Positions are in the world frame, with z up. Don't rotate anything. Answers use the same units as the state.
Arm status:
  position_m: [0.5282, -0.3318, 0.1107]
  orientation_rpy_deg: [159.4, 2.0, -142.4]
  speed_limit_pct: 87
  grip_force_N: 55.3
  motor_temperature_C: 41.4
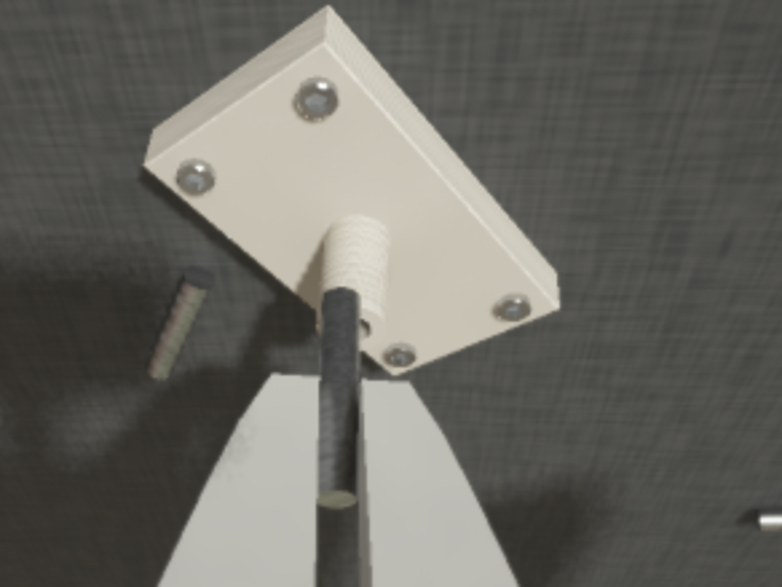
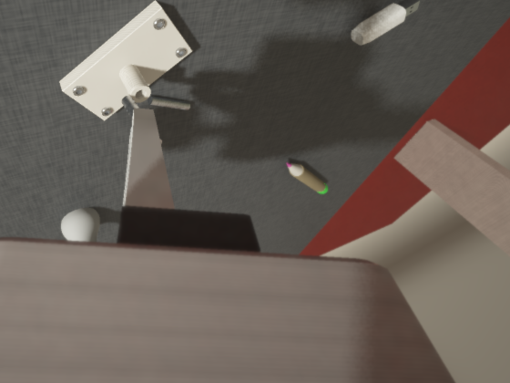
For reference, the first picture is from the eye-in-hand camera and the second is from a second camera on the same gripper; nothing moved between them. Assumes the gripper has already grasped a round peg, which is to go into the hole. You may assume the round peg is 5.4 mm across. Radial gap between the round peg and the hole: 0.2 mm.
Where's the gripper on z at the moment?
0.1107

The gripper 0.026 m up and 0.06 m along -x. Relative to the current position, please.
[-0.0600, 0.0000, 0.0260]

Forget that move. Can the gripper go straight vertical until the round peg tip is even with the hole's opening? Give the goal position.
[0.5282, -0.3318, 0.1103]
